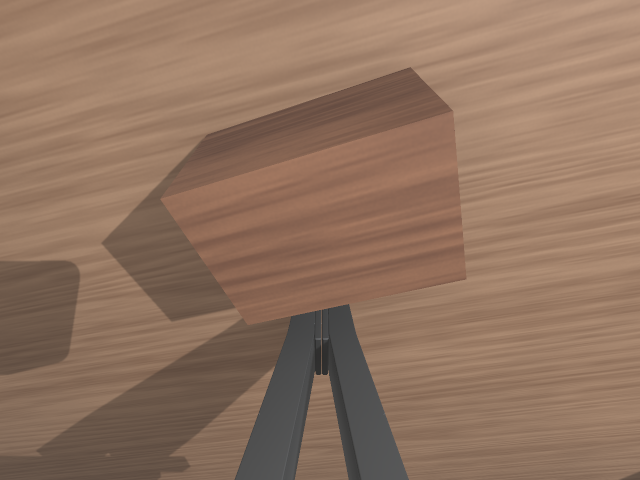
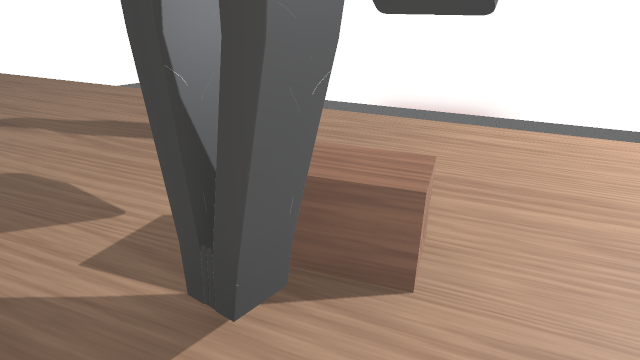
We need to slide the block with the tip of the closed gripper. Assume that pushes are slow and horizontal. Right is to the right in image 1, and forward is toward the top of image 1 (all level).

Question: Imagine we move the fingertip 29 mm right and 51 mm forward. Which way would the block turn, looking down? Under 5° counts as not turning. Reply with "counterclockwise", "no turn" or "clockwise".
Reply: counterclockwise
